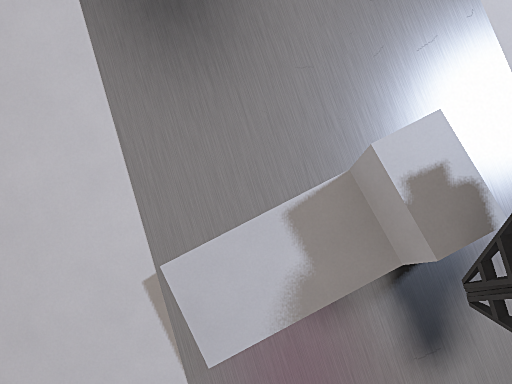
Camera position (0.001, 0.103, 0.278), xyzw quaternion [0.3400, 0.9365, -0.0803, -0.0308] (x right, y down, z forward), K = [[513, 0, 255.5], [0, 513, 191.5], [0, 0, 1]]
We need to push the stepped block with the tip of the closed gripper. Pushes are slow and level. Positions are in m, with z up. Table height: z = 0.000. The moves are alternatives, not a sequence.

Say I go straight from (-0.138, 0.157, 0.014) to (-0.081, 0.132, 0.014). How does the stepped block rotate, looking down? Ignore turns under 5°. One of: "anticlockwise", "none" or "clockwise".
none

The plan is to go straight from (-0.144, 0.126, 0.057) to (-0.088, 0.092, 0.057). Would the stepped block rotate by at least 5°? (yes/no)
yes

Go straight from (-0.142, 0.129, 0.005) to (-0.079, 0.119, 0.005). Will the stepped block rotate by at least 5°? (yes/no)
no

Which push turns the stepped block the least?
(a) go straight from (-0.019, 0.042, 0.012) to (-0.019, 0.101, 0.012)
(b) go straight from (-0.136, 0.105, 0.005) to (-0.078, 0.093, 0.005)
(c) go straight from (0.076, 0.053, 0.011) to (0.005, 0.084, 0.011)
(c)
